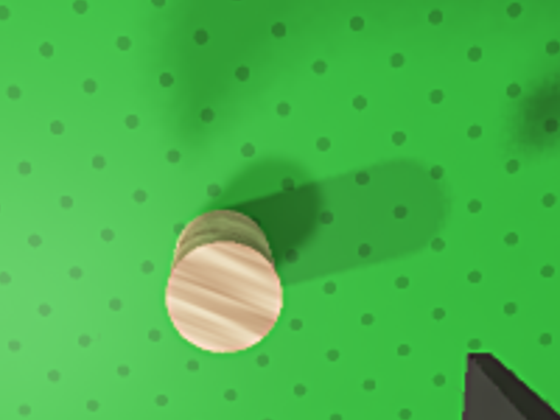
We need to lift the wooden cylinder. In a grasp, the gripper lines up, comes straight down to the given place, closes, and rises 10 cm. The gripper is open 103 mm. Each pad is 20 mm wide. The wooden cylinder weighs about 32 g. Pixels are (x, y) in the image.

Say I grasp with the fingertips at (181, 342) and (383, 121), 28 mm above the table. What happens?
It's held firmly, and lifts cleanly.
